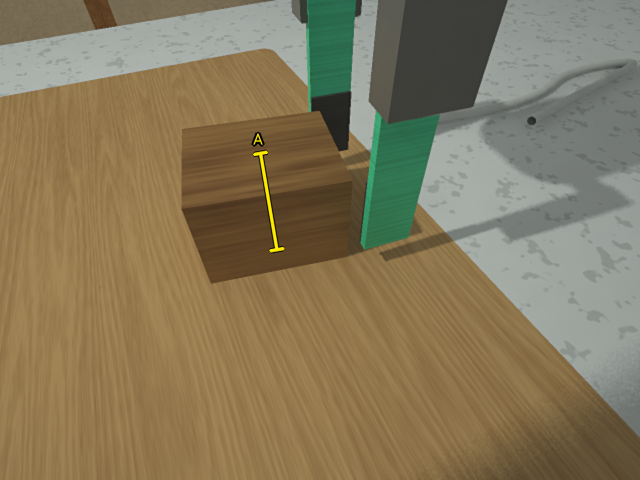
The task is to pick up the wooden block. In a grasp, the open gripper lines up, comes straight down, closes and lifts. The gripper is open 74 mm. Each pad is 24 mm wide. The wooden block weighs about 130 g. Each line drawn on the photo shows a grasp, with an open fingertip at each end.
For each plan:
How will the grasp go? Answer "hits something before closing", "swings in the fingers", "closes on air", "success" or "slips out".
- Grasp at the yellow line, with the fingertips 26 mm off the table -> success
